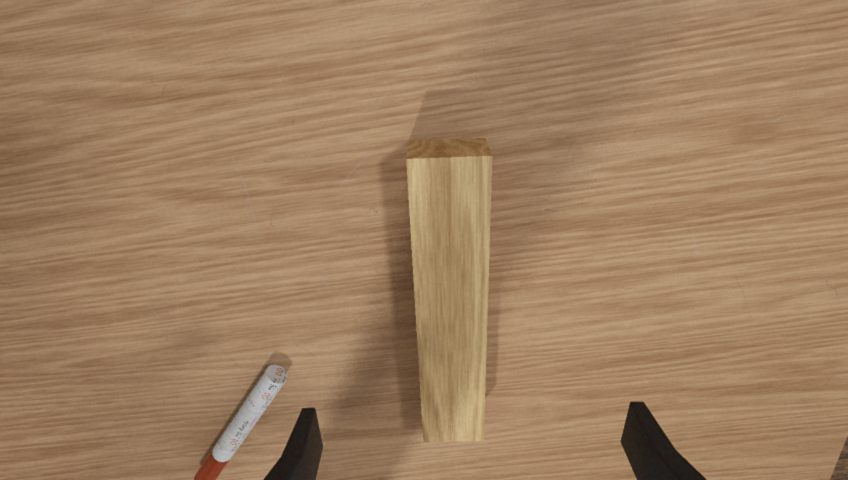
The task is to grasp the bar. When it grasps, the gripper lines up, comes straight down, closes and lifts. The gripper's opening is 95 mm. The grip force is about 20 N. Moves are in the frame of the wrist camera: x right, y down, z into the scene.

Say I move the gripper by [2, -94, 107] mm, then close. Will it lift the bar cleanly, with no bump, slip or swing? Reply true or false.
true
